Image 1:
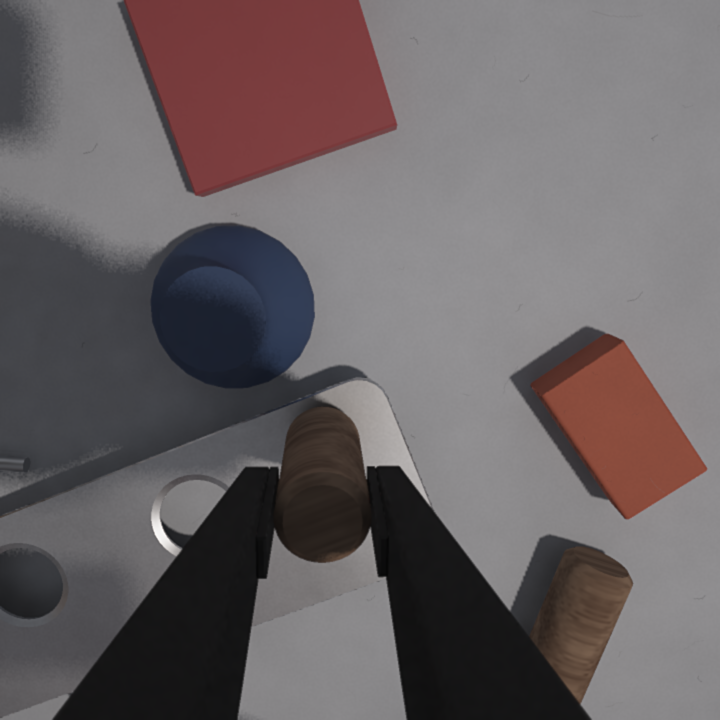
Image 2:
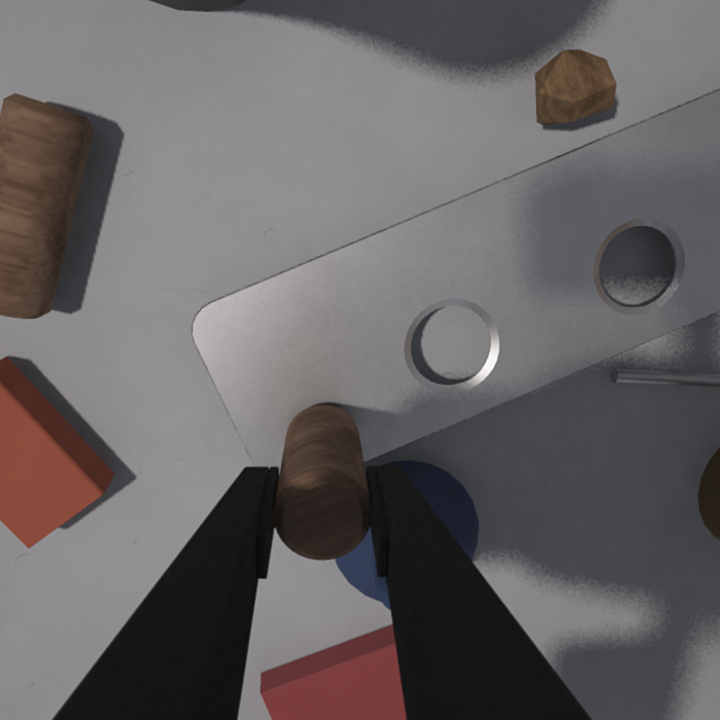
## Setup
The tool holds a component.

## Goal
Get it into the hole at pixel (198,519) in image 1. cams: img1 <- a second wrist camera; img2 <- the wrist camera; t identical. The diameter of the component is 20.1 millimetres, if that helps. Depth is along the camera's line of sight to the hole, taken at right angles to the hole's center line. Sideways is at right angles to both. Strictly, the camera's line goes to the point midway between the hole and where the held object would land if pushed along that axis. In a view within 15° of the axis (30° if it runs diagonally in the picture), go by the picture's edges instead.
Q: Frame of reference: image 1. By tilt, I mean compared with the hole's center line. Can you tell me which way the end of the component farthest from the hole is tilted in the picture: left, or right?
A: Right
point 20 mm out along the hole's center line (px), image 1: (178, 551)
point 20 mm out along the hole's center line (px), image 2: (472, 365)
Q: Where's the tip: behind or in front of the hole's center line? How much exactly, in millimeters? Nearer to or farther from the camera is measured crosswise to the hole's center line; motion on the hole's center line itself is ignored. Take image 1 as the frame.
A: in front, 37 mm
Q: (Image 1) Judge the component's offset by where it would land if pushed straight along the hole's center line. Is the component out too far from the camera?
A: No
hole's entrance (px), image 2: (452, 347)
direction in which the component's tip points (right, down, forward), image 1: [-0.05, -0.21, 0.98]
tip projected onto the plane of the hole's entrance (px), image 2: (322, 435)
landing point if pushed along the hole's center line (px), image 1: (323, 438)
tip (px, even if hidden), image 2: (322, 438)
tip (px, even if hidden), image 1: (322, 439)
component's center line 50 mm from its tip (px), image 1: (322, 520)
